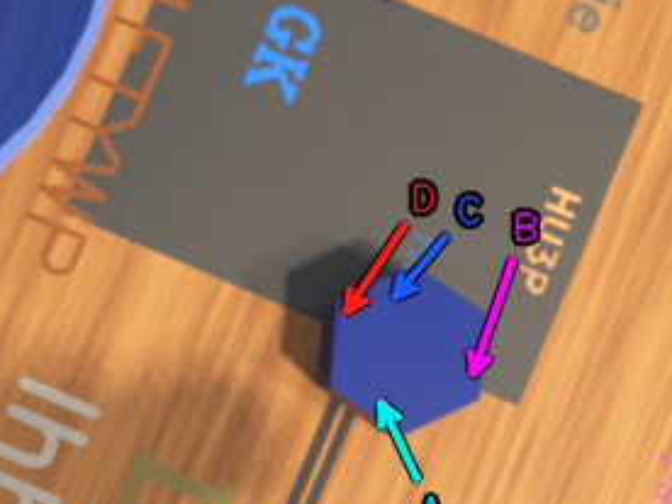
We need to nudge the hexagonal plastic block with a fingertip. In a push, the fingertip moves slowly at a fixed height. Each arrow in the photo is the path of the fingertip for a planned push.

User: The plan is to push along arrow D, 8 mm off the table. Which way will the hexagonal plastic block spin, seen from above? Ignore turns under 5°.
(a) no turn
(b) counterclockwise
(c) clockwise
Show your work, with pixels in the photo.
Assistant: The push goes from (404, 225) to (346, 311).
In the photo, it goes mostly down.
The center of mass is at (399, 351).
The push's line passes left of the center of mass.
Pushing down, left of the center of mass, turns it counterclockwise.
Answer: b
